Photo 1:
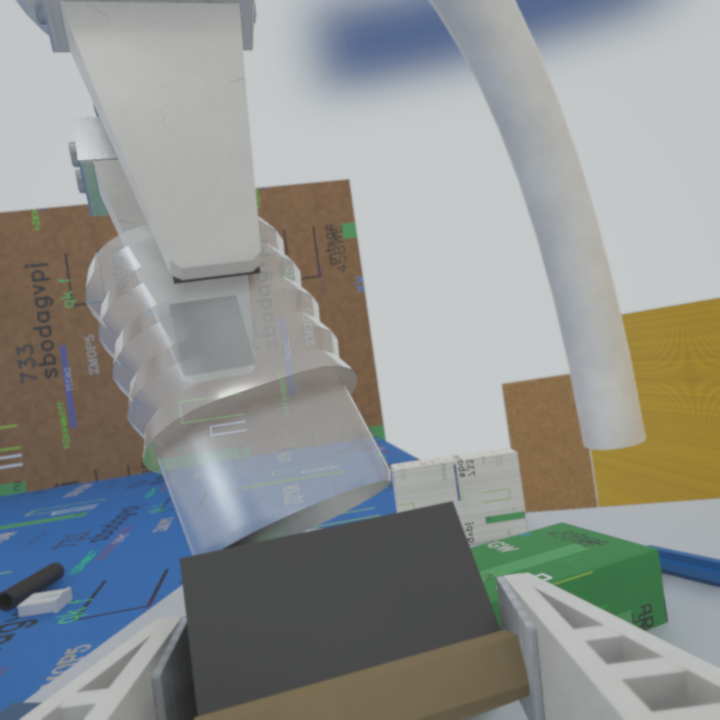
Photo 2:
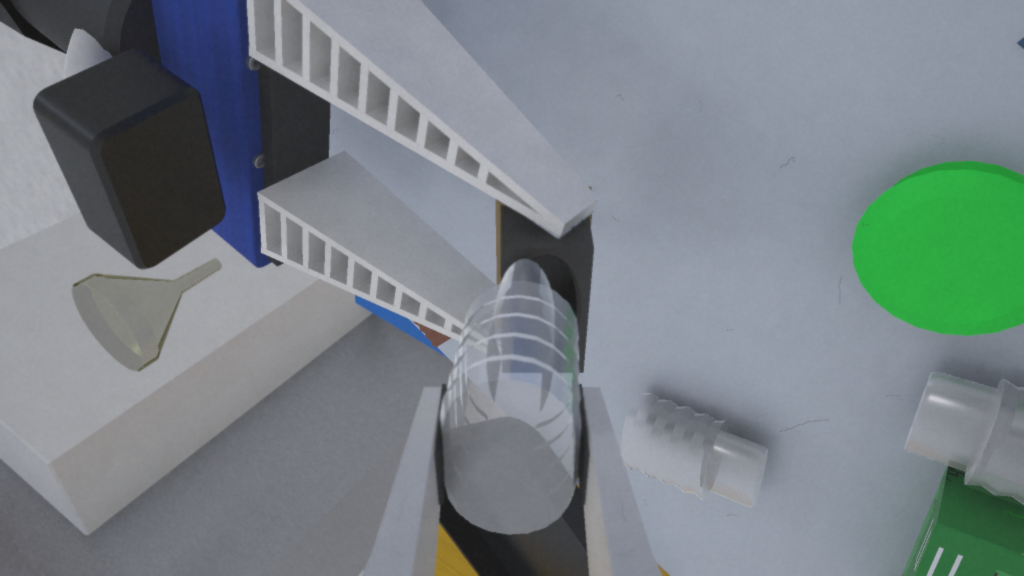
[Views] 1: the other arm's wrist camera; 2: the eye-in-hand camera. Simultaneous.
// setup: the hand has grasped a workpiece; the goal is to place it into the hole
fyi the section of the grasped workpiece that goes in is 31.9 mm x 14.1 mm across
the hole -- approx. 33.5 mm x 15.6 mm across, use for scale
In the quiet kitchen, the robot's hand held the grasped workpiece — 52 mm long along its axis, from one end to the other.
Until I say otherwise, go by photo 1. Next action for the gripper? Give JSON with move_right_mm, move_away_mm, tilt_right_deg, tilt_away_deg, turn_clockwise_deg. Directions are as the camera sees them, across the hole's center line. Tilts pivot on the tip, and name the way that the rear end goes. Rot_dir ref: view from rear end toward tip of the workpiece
{"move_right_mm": 1.0, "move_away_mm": 5.2, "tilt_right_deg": 11, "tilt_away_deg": 6, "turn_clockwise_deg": 0}

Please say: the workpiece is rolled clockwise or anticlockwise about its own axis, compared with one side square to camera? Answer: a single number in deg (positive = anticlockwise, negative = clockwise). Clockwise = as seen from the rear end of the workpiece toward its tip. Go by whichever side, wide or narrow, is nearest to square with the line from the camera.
13.1
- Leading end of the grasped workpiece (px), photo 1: [302, 521]
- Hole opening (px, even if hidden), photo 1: [316, 553]
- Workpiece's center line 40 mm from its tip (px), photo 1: [207, 312]
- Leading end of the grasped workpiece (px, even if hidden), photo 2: [524, 318]
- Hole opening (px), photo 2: [544, 314]
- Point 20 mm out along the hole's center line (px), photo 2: [548, 373]
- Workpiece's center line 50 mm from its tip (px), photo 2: [509, 453]
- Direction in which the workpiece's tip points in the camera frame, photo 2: [0.07, -0.43, 0.90]
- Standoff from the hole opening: 4 mm
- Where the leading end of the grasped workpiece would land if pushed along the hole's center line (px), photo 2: [524, 308]
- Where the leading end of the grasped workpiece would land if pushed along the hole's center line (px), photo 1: [307, 544]

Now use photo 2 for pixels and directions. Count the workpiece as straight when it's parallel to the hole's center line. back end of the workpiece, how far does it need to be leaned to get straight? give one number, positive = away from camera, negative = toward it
+12.2°

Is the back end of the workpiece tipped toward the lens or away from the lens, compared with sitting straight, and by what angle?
Toward the lens, 12.2°

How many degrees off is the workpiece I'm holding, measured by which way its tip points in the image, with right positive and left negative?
3.4°

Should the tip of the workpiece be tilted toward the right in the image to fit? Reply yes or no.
no
